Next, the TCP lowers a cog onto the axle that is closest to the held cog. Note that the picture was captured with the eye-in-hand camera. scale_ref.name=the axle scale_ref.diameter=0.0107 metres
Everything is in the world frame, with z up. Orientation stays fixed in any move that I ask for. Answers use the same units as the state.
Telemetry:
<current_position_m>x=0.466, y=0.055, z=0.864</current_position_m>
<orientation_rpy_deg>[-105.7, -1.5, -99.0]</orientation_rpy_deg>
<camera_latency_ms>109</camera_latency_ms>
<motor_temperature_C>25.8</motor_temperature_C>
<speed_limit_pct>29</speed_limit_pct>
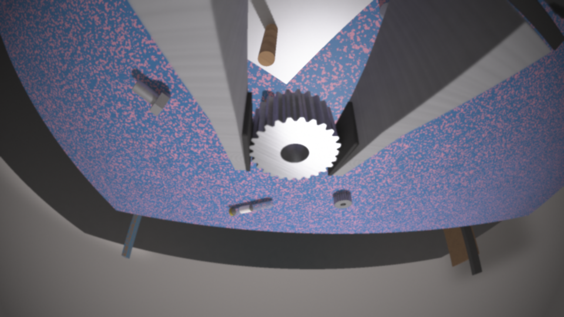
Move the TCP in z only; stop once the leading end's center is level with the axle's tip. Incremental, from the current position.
x=0.000, y=0.000, z=-0.056
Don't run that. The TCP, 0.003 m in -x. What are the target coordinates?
x=0.463, y=0.055, z=0.864
